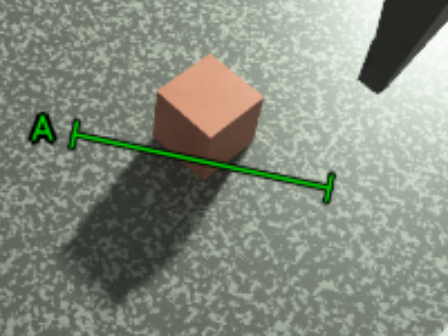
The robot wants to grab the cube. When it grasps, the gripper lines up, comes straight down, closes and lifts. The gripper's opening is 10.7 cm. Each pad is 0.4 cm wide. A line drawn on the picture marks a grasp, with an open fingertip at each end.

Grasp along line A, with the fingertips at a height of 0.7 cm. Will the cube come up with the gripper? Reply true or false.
false
